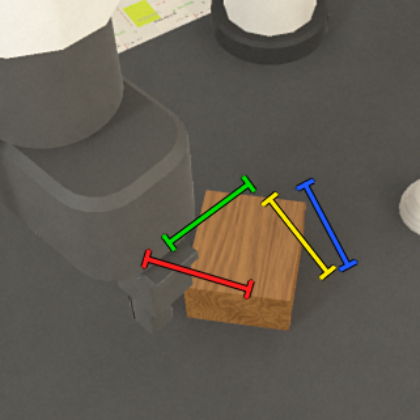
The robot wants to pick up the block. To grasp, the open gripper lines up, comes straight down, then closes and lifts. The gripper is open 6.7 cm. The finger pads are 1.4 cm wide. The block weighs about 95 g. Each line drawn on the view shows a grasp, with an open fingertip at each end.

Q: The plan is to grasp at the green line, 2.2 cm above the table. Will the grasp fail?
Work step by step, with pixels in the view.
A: Open fingertips: (169, 242) and (248, 183)
Way in: clear.
The fingers overlap it by 1.4 cm from their tips.
They meet a corner or a slope.
That's too steep for friction to hold.
Answer: Yes
